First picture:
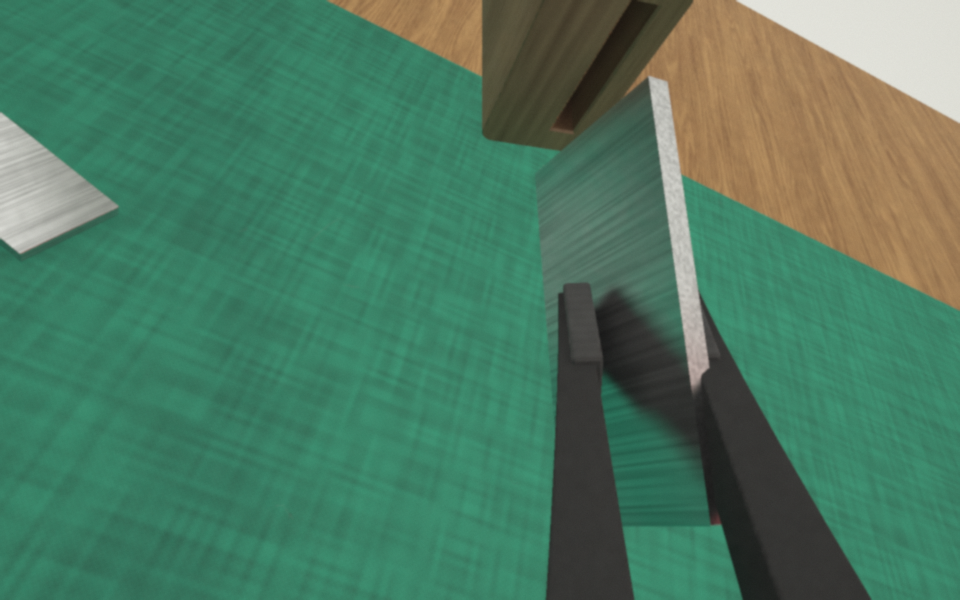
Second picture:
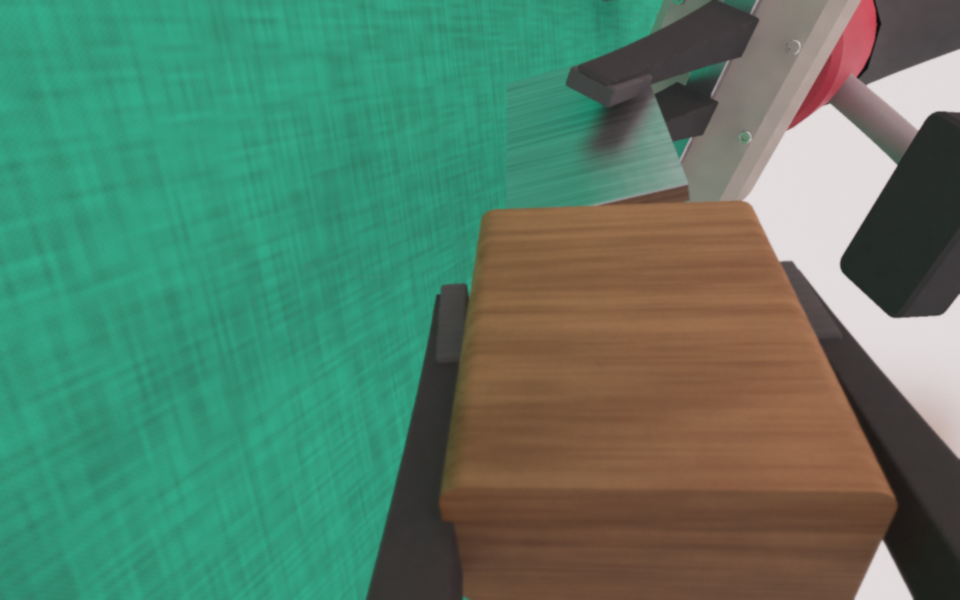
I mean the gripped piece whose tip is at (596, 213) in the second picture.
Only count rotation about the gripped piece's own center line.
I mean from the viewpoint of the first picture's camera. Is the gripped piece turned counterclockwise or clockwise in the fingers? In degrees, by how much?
31° clockwise

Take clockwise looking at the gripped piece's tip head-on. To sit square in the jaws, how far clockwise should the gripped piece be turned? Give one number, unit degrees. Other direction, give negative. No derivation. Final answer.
31

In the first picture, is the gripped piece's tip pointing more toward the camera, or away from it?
away

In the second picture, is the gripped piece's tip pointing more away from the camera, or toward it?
toward

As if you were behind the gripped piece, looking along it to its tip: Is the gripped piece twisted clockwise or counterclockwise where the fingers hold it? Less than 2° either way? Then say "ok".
clockwise
